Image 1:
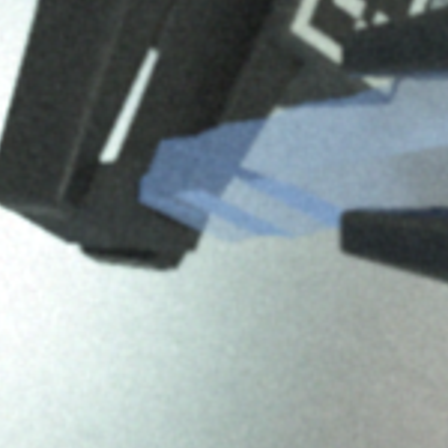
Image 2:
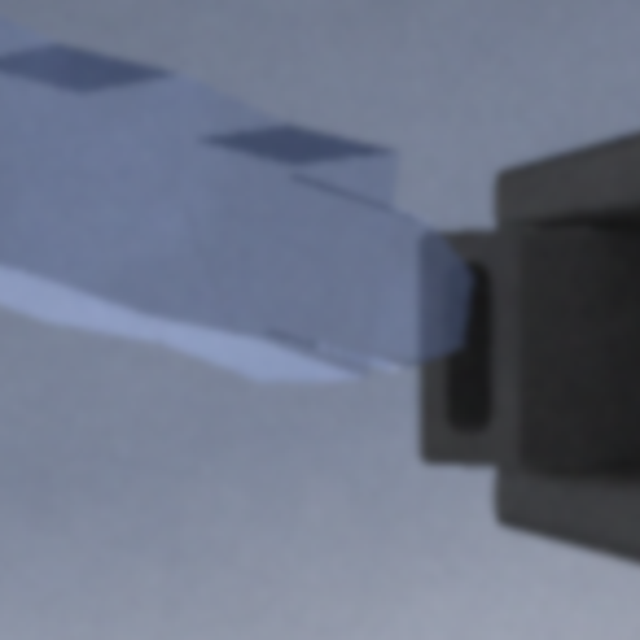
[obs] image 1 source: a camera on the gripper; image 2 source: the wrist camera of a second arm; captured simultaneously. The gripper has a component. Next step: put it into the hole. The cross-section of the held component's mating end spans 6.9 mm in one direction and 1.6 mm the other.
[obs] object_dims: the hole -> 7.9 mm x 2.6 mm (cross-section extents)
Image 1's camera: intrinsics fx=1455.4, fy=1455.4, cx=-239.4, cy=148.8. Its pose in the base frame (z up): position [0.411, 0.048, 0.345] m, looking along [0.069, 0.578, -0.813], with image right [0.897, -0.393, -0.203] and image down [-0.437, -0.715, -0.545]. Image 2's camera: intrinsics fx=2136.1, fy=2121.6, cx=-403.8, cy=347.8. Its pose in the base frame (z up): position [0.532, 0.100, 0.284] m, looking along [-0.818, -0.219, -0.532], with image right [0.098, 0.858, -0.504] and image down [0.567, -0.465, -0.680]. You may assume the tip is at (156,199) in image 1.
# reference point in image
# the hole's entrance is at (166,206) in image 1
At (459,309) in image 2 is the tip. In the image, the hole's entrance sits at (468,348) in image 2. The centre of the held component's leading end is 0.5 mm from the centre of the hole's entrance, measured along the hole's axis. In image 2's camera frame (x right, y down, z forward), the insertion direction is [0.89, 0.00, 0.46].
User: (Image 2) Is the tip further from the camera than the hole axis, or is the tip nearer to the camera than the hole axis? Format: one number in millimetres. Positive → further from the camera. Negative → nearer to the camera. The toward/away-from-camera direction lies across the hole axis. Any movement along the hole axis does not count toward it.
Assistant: 0.1
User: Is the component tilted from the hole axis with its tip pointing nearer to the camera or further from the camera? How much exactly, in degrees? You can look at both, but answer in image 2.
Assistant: nearer, 1°
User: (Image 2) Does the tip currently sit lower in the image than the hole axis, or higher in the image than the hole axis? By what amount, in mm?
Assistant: higher, 1.7 mm
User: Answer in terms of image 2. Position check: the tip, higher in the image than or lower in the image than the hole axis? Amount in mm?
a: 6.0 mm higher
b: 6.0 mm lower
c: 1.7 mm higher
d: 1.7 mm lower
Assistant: c
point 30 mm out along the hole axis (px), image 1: (394,209)
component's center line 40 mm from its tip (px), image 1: (398,156)
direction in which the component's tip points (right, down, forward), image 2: [0.87, 0.21, 0.43]
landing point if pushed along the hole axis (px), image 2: (467,310)
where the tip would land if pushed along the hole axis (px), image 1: (153,199)
